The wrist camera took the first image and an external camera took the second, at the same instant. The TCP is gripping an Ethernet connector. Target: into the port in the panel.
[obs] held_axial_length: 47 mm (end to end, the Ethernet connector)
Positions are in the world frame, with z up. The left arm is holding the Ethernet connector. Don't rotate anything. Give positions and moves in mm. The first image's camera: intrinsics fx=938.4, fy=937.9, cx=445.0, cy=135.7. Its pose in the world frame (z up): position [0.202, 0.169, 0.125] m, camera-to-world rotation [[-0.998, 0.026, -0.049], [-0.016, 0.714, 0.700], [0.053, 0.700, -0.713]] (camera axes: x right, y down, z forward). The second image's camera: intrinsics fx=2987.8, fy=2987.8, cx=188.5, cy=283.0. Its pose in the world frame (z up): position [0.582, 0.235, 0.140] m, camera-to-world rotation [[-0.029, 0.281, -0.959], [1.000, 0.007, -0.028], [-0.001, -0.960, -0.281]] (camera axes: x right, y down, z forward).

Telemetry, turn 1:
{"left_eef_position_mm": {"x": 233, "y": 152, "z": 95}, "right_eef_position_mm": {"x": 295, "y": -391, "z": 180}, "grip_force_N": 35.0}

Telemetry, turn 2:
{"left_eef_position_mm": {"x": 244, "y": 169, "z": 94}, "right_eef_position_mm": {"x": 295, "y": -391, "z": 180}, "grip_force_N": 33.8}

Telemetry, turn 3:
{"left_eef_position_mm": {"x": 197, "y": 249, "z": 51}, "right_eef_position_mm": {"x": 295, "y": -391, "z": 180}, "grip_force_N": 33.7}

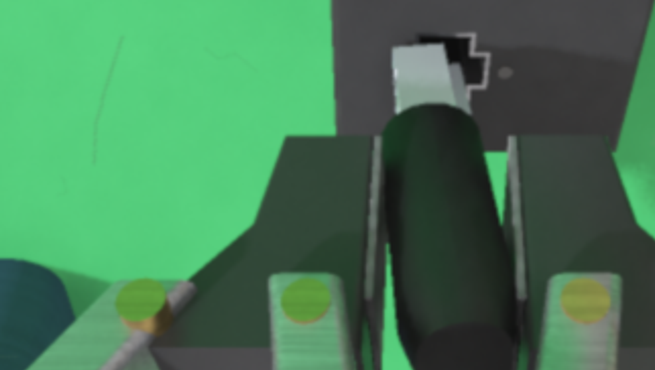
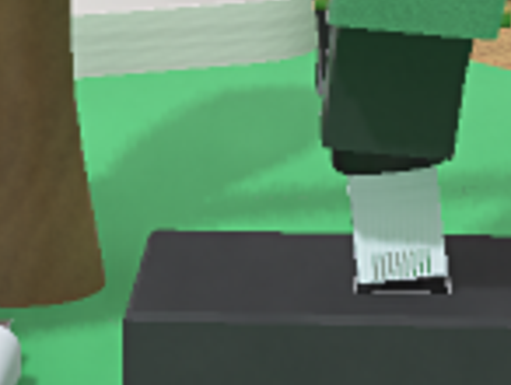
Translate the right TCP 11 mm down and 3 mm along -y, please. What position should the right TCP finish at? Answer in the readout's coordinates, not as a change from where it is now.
{"x": 295, "y": -394, "z": 169}
